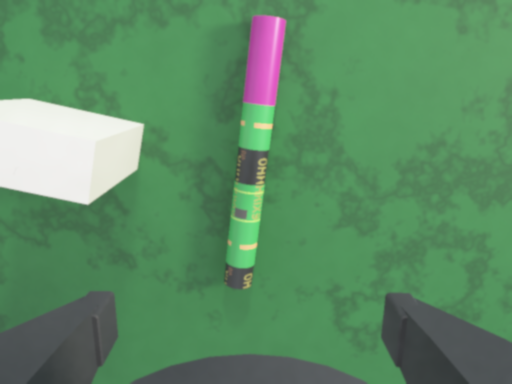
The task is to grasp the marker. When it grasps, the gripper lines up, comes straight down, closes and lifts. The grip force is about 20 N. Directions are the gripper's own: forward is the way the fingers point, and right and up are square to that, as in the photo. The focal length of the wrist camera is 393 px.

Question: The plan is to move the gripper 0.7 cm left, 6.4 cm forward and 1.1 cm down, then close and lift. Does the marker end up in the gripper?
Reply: No

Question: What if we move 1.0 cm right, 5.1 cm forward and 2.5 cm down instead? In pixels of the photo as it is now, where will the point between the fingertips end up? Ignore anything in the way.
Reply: [269, 303]

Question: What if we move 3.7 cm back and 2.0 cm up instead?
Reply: [250, 328]
